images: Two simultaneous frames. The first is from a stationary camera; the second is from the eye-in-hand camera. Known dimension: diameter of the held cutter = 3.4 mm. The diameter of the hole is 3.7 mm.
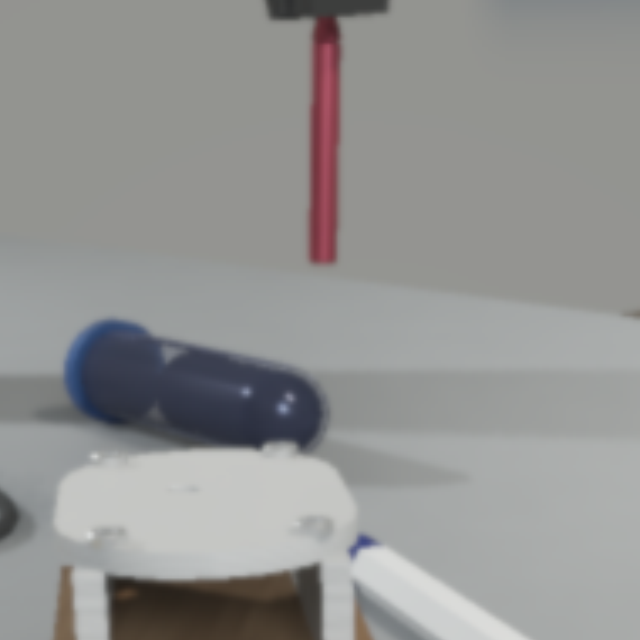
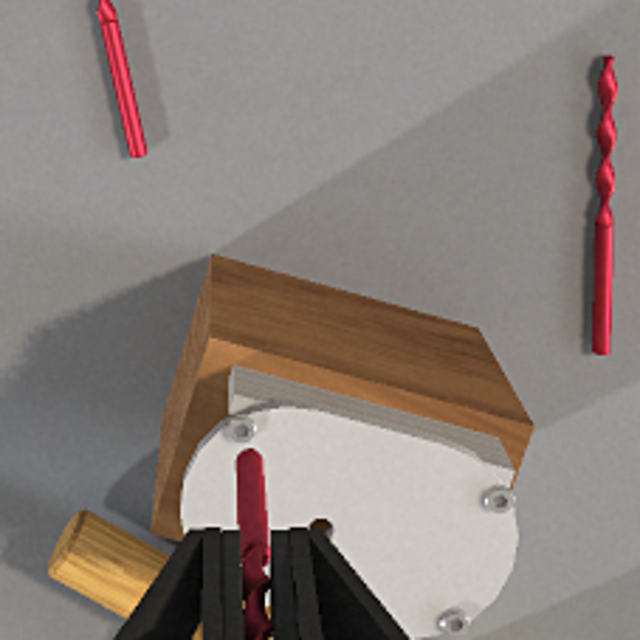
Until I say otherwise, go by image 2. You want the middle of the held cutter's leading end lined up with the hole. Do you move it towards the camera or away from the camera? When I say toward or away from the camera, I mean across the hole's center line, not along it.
away
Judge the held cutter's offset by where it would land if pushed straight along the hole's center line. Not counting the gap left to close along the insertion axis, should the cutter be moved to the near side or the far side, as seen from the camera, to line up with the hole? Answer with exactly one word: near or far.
far
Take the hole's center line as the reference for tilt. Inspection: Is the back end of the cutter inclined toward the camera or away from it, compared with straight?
The back end is inclined 3° toward the camera.
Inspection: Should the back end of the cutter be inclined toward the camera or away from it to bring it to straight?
The back end should be inclined 3° away from the camera.
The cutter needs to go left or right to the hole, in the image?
Right
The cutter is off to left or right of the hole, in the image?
Left
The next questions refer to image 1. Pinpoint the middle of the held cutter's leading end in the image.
(322, 263)
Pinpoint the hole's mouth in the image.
(183, 488)
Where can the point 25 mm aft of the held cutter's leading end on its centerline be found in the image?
(326, 41)
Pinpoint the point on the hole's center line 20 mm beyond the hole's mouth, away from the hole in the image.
(174, 306)
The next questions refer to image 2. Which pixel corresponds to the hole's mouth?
(320, 530)
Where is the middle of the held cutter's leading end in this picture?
(249, 460)
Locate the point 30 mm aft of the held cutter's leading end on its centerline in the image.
(255, 580)
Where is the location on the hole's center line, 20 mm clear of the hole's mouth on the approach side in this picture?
(332, 608)
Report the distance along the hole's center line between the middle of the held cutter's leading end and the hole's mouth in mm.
22.4 mm
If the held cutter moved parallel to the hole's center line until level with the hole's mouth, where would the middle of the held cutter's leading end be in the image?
(245, 389)
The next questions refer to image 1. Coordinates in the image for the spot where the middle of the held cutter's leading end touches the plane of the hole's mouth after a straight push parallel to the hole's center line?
(327, 451)
